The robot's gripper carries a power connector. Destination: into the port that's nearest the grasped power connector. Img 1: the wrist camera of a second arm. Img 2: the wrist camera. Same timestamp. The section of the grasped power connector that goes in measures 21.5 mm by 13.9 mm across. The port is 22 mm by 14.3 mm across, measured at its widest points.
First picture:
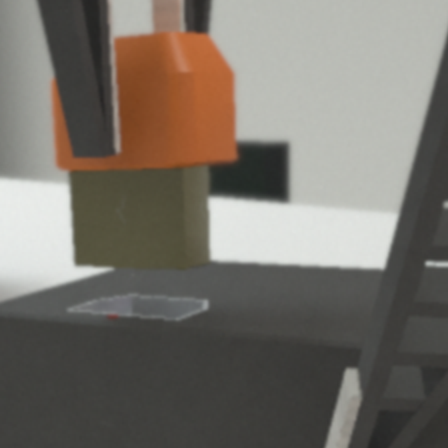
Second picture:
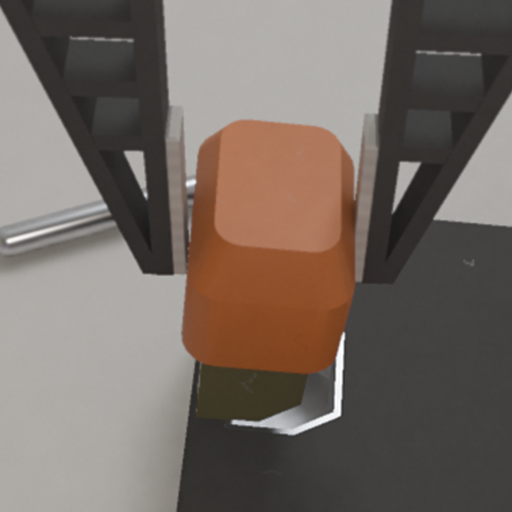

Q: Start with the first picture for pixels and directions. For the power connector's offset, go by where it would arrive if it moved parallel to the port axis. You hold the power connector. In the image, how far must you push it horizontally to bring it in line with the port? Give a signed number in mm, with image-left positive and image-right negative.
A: +1.2 mm
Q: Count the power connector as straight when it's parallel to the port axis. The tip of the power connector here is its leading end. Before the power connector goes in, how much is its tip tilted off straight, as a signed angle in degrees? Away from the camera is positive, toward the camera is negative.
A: -3°
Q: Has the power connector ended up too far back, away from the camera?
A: No
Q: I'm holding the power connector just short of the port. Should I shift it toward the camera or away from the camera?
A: I should shift it away from the camera.
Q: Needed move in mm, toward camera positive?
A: -6.9 mm
